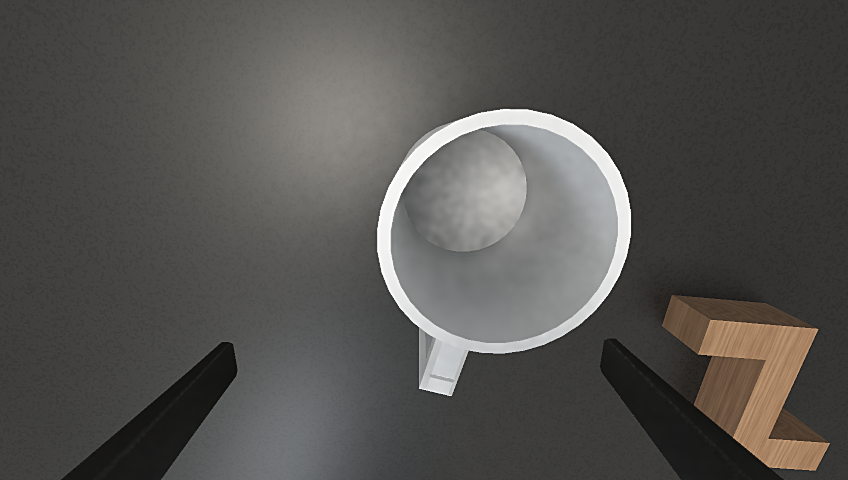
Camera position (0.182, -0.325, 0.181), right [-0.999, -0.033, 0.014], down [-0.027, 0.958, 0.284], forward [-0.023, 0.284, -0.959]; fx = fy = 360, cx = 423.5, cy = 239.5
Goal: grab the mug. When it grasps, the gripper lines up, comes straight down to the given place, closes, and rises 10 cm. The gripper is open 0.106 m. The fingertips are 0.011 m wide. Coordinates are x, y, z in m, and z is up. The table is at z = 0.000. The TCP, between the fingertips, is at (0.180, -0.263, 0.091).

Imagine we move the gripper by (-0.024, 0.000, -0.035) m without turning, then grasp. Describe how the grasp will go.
It's held firmly, and lifts cleanly.

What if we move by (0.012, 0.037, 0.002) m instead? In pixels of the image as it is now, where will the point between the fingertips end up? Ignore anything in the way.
(378, 462)

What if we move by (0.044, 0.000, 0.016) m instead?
(241, 390)

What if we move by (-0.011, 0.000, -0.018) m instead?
(453, 324)

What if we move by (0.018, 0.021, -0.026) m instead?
(371, 362)
